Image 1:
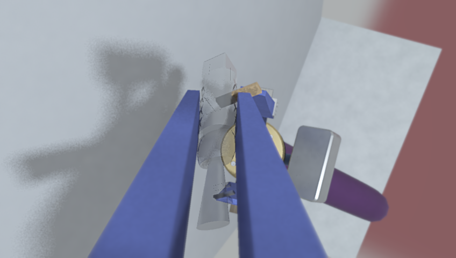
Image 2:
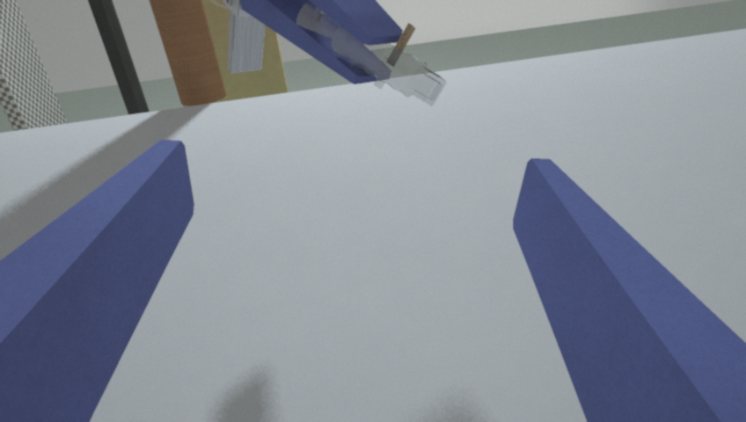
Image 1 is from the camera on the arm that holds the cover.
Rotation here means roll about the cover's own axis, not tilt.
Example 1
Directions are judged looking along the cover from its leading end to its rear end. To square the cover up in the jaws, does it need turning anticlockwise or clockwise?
Anticlockwise

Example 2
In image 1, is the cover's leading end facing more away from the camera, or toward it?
Away

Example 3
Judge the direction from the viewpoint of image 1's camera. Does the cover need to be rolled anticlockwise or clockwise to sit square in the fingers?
Clockwise
